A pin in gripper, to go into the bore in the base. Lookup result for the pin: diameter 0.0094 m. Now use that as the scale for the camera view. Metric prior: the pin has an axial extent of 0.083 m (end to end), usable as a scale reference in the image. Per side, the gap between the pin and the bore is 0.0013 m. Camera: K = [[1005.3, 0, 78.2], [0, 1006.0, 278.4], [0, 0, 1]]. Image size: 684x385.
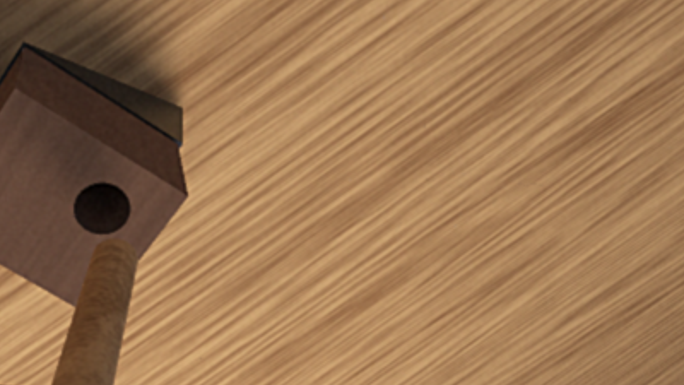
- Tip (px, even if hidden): (115,259)
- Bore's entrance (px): (102,209)
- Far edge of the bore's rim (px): (102,234)
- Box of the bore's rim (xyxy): [73, 182, 130, 234]
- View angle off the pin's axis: 22.8°
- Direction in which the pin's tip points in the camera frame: [0.13, -0.39, 0.91]
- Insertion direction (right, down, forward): [0.02, -0.47, 0.88]
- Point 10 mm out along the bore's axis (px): (102,229)
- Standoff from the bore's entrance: 11.9 mm
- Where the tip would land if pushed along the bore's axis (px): (114,233)
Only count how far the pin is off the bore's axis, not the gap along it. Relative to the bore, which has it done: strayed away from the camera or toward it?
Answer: away
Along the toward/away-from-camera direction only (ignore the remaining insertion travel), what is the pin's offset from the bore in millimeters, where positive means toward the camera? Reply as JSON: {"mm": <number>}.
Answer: {"mm": -5.8}
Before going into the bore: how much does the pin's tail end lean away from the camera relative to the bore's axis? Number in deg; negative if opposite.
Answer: -5.2
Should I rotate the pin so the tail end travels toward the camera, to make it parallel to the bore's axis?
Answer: No
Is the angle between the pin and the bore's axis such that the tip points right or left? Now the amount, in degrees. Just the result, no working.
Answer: Right, 6.4°
